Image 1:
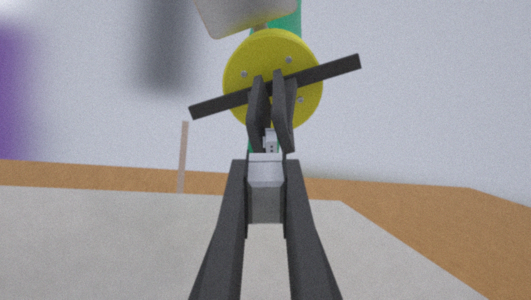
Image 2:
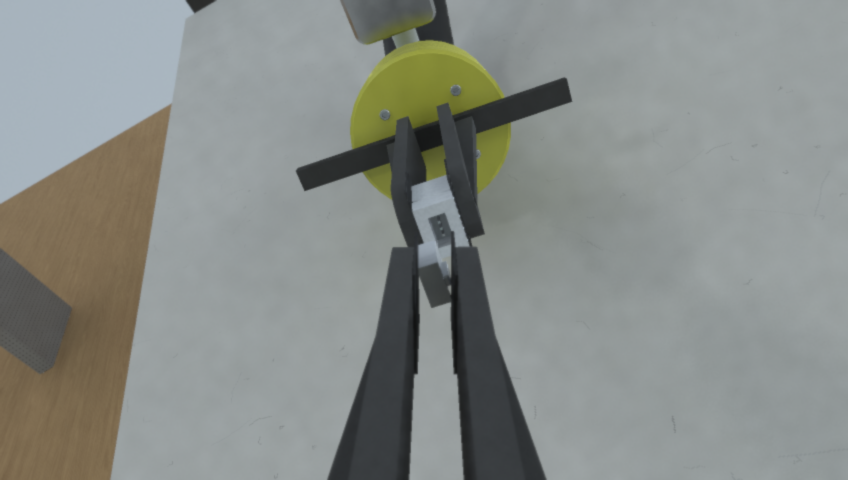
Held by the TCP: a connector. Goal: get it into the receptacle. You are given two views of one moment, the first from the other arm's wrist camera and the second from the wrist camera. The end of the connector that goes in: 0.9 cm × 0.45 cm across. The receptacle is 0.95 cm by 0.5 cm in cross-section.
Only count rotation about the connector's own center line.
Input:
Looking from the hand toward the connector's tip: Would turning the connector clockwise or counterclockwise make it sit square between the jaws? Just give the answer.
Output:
clockwise

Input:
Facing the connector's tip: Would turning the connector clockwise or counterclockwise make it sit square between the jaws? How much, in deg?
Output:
counterclockwise, 18°

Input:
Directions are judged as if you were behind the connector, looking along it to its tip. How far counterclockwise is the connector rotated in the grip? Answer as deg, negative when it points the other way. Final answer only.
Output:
18
